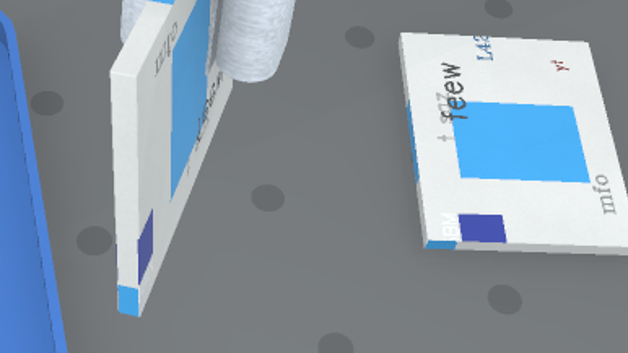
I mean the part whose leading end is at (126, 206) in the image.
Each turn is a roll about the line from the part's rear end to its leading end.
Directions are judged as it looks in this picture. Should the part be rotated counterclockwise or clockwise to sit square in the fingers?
Clockwise
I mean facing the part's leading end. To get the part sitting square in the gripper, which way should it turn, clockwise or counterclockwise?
Clockwise
